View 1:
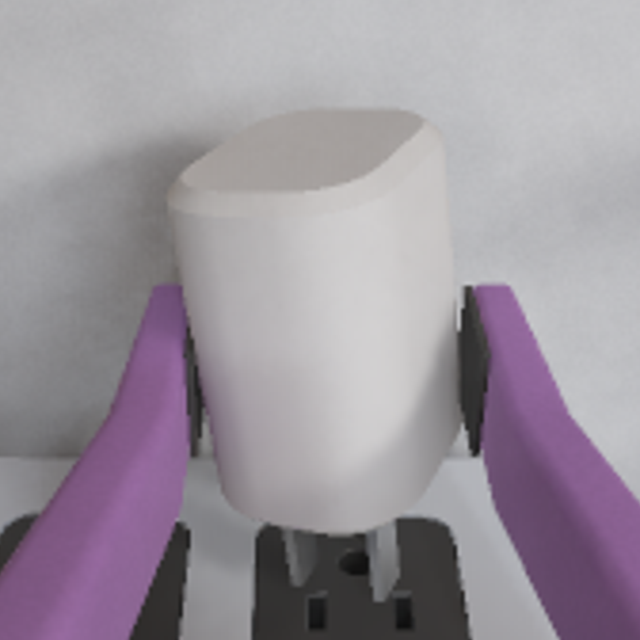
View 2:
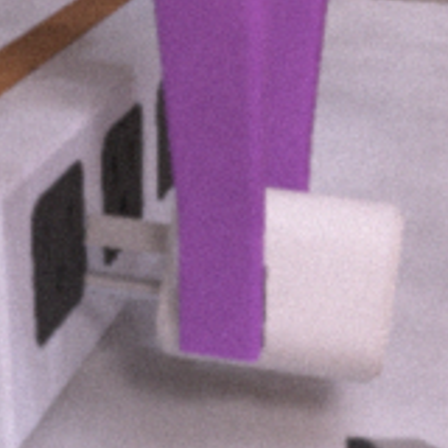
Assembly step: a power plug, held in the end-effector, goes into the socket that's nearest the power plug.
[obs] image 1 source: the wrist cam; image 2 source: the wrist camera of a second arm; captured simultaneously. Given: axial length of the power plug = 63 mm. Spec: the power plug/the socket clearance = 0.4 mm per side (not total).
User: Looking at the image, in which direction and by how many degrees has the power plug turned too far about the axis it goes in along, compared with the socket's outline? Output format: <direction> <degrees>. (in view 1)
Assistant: clockwise 24.5
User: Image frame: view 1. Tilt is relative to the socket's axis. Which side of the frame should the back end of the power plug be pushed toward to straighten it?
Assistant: Right
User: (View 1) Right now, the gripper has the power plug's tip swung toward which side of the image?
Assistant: Right
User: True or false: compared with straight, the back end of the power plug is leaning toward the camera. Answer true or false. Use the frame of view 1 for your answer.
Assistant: false
